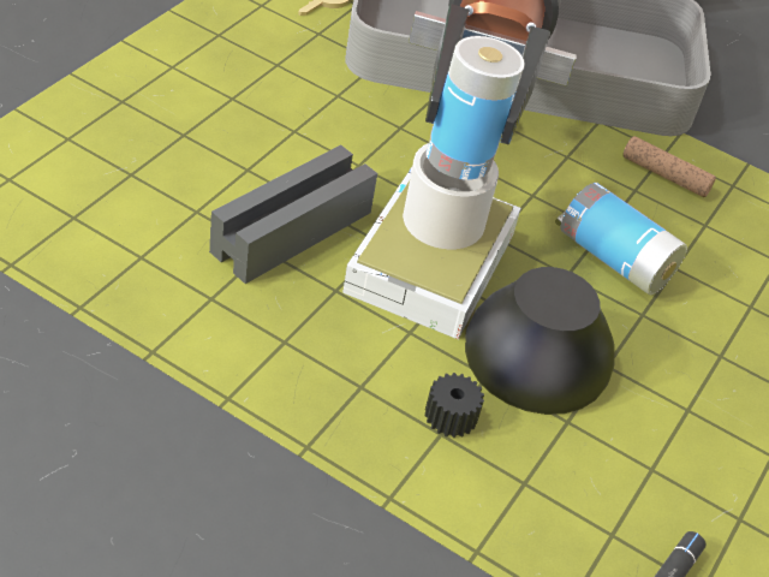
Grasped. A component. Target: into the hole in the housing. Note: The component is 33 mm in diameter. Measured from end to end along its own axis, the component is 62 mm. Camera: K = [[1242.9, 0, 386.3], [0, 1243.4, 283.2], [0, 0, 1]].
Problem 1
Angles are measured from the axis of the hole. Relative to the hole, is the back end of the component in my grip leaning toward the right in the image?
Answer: Yes
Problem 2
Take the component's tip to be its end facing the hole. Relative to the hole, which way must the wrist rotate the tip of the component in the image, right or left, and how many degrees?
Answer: Right, 3 degrees
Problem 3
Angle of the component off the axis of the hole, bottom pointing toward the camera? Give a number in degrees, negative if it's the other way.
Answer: 3
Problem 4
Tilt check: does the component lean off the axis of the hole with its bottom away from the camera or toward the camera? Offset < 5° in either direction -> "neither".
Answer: neither
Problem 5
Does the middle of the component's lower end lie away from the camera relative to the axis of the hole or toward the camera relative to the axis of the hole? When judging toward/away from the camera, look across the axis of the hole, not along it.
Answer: toward
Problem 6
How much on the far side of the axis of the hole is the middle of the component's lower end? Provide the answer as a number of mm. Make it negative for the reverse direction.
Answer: -6.7
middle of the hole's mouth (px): (456, 166)
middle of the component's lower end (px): (458, 158)
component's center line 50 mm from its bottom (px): (484, 75)
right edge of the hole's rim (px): (488, 174)
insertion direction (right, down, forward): [-0.14, 0.69, 0.71]
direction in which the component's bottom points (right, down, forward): [-0.20, 0.71, 0.67]
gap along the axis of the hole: 10.7 mm
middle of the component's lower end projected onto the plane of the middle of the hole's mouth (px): (455, 175)
